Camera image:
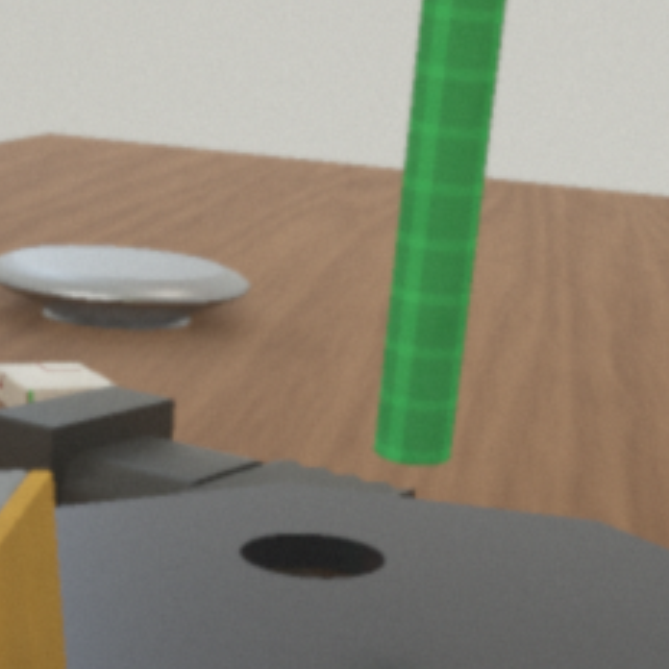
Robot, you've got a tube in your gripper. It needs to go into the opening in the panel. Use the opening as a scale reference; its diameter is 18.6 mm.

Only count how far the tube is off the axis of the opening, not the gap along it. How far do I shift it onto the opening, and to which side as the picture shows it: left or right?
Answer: 11.2 mm to the left

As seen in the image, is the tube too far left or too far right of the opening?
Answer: Too far right

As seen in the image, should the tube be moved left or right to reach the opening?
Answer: Left

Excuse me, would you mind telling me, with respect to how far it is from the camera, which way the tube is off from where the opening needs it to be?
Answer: Too near the camera

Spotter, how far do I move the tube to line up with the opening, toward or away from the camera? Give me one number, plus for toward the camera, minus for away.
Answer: -5.5 mm

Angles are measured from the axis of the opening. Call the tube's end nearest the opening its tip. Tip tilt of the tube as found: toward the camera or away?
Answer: As found, the tip is tilted 5° away from the camera.

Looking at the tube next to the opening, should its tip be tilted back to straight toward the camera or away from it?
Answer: Its tip should be tilted back toward the camera.
